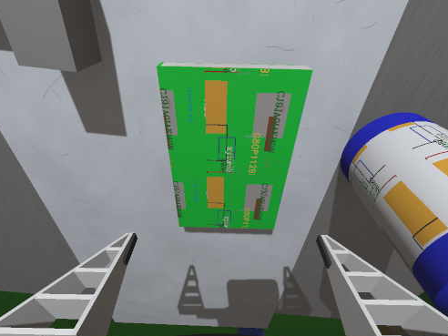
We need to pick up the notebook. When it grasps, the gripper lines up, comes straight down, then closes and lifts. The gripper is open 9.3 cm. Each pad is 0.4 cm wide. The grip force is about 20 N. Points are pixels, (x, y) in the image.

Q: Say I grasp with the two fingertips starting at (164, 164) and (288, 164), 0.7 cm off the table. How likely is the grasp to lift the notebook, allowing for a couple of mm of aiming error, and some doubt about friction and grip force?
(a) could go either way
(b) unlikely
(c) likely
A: a
